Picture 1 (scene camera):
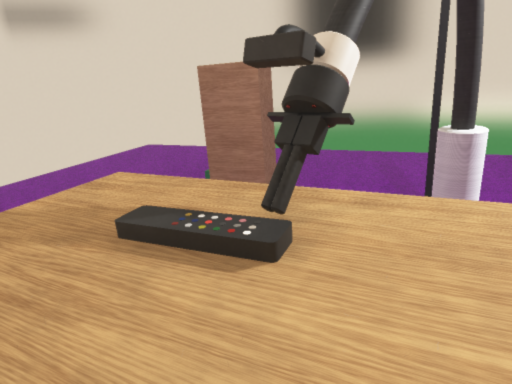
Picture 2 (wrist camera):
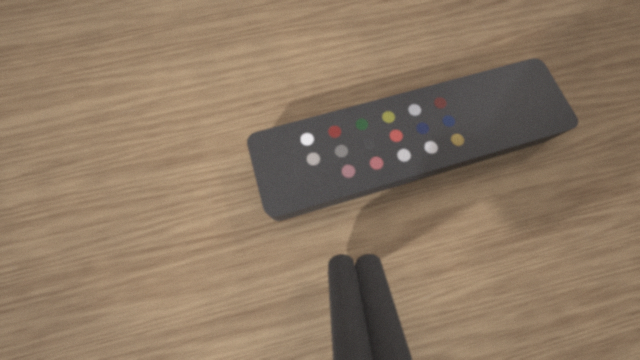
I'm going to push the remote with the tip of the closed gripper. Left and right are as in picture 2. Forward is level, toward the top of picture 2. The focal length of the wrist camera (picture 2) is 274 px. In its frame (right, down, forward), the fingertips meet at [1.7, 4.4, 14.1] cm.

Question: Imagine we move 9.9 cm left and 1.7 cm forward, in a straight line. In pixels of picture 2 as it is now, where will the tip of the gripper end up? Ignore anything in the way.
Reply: [164, 231]

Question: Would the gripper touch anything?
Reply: No.

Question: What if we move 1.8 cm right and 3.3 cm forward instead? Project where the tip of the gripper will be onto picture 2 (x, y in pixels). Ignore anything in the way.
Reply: [385, 202]

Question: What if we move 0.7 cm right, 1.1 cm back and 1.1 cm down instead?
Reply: [364, 286]

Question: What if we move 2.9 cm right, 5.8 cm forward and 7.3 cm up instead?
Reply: [470, 80]

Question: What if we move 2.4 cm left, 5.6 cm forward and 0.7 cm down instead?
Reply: [308, 165]
